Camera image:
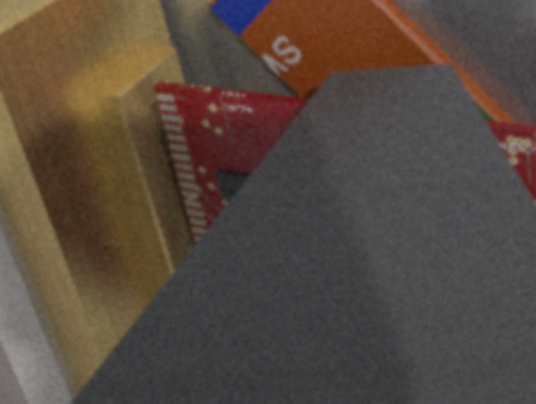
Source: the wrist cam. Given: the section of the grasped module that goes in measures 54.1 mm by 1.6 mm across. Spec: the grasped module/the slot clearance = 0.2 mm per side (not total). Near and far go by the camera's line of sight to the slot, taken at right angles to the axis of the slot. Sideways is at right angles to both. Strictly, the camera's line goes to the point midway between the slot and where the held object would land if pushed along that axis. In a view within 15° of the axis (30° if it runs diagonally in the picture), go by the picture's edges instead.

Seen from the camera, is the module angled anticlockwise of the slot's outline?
No
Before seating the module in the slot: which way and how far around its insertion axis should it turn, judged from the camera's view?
counterclockwise 3°
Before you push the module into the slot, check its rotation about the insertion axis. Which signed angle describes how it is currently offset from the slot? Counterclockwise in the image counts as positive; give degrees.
-3°
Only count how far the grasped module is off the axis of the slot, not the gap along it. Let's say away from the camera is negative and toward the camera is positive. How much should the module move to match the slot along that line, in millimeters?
-5.0 mm
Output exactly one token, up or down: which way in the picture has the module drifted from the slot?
up
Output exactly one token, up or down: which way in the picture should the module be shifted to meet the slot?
down
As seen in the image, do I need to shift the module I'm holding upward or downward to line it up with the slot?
downward
